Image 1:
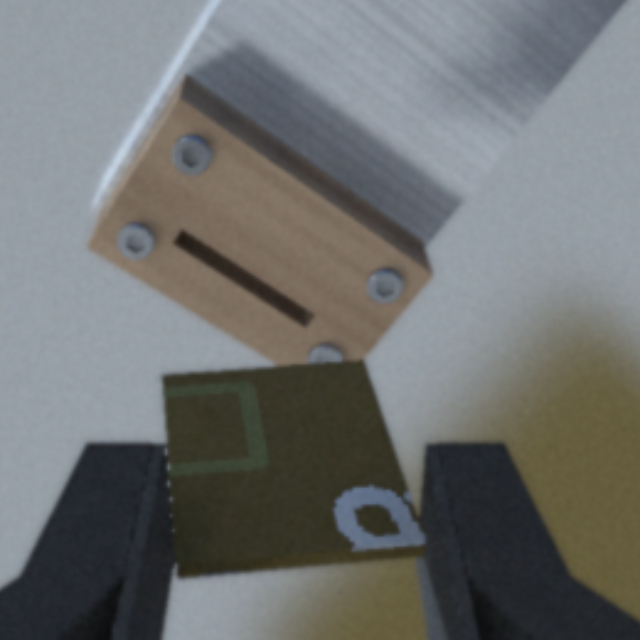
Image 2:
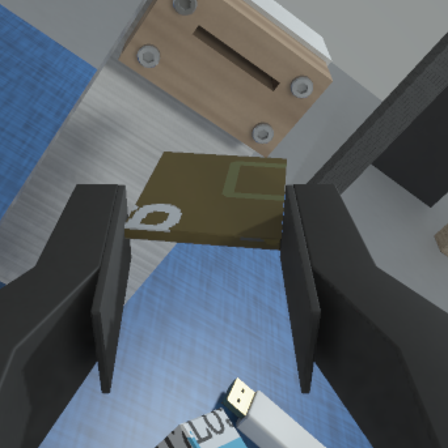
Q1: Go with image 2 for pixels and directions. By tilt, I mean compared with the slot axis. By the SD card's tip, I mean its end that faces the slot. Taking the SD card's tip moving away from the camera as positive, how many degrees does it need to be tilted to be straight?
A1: -6°
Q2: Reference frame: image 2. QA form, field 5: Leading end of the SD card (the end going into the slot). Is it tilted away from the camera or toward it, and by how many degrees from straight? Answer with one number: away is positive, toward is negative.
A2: 6°
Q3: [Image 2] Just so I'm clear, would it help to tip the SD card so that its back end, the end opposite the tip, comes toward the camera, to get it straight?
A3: No
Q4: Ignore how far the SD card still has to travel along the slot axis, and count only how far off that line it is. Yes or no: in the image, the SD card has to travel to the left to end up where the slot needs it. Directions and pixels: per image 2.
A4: No
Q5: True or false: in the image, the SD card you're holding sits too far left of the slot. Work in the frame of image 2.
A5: True
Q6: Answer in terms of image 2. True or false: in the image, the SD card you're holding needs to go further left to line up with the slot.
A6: False
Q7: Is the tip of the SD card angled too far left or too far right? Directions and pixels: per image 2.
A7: Too far right
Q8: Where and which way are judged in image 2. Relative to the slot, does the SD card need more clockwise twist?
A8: Yes.
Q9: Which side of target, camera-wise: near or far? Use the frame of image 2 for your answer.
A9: Far.
